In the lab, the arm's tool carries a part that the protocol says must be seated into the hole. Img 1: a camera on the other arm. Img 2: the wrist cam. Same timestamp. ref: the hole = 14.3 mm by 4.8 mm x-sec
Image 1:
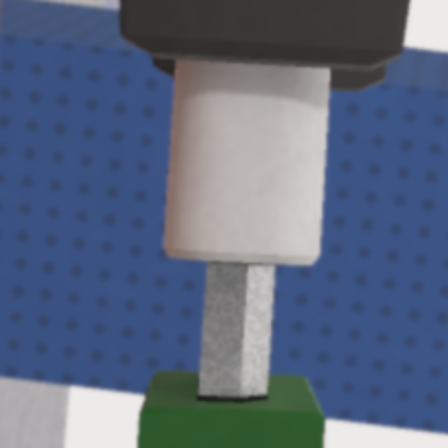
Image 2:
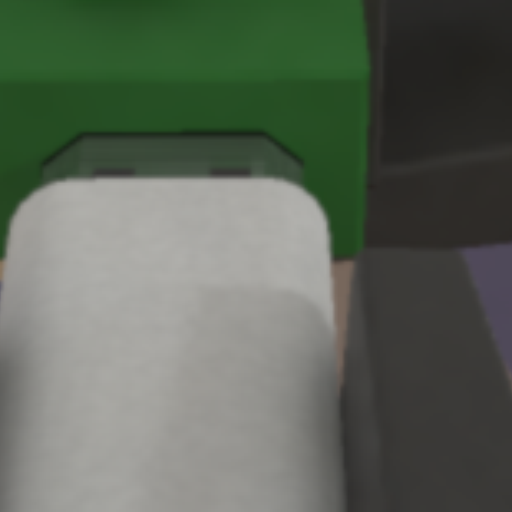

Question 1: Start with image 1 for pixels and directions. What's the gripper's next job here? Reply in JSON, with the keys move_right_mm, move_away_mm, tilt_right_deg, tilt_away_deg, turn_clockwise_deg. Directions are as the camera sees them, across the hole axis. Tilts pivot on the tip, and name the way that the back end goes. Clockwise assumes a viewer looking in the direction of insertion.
{"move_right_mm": 0.0, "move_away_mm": 0.0, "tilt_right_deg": 0, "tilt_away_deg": 0, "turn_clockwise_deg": 0}
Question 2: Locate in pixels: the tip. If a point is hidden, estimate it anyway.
x=232, y=387
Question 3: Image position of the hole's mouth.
x=232, y=389
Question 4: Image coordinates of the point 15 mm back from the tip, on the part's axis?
x=245, y=172
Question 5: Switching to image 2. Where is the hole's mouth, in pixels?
x=172, y=169
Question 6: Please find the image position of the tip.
x=173, y=171
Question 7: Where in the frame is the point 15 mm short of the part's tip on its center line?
x=166, y=328
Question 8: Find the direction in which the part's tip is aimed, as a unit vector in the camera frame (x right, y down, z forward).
[-0.09, -0.31, 0.94]
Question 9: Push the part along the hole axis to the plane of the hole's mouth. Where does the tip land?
x=173, y=169
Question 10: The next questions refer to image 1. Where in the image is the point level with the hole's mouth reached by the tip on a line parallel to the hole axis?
x=232, y=389
